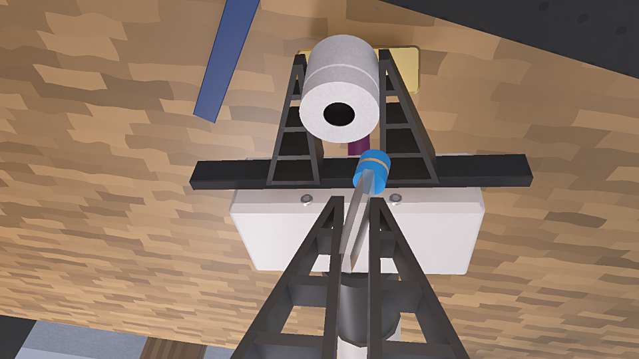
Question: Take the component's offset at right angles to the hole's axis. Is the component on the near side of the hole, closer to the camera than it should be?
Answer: No

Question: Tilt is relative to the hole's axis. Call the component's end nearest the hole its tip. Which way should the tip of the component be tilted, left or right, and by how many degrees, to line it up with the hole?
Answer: Left, 11 degrees

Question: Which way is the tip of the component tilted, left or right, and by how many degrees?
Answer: Right, 11 degrees

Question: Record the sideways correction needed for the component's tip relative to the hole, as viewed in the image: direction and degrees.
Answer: Left, 11°

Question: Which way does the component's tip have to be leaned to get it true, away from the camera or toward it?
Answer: Toward

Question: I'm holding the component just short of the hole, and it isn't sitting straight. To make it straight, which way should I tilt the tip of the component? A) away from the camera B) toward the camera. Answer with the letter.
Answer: B

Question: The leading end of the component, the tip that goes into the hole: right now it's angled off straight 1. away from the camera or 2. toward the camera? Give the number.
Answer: 1

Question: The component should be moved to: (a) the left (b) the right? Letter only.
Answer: a

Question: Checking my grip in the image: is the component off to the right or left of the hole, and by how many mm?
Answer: Right, 10.6 mm
